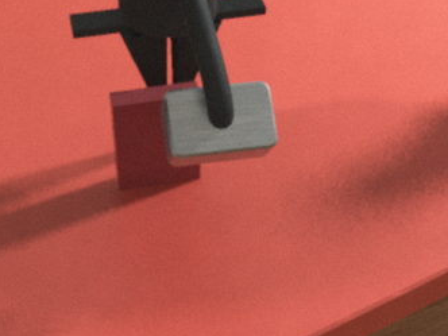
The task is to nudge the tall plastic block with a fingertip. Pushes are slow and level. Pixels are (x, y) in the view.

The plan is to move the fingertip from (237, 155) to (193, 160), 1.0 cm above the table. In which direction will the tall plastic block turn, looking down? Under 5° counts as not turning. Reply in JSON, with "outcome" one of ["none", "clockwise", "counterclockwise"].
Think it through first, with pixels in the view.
In the view, it goes mostly left.
The center of mass is at (156, 137). Projected to the push's height, it's at (157, 166).
The push's line passes through the center of mass.
Pushing left, through the center of mass, slides it with almost no turn.
Answer: {"outcome": "none"}
